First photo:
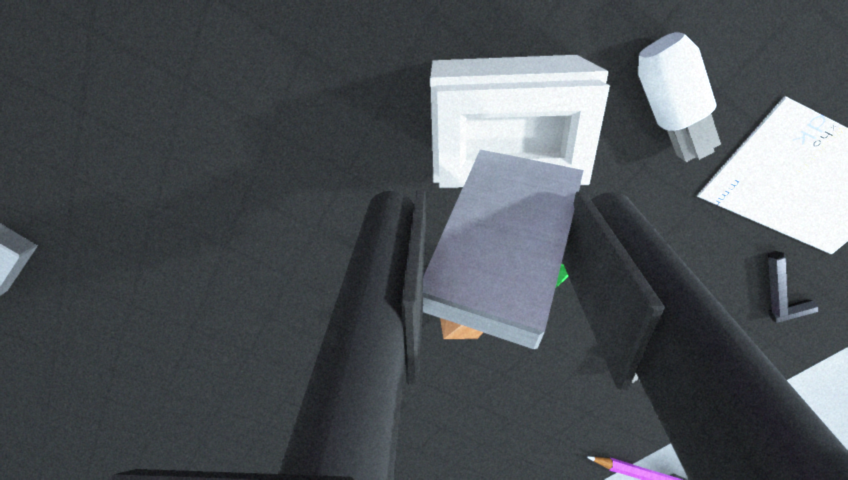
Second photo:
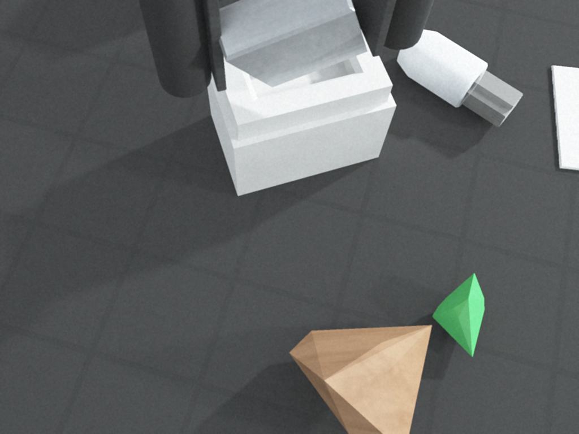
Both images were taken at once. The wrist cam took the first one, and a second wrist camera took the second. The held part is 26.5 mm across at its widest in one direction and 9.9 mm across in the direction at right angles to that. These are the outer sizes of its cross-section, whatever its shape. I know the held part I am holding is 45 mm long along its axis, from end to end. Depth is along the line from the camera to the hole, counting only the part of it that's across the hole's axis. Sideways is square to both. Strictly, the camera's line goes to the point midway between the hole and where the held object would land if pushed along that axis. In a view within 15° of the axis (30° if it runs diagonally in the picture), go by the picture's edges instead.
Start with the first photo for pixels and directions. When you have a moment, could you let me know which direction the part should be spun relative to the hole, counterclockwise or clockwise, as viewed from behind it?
Counterclockwise
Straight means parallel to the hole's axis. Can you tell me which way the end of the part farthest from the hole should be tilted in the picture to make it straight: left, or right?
Right
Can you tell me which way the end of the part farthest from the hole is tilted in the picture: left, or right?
Left
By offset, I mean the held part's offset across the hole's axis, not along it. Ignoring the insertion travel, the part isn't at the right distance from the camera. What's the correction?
Bring it closer to the camera.
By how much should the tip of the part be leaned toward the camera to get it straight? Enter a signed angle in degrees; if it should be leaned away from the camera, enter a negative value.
-11°
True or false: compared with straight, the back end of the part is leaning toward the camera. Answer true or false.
false
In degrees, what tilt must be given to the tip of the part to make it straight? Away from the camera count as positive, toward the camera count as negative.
+11°
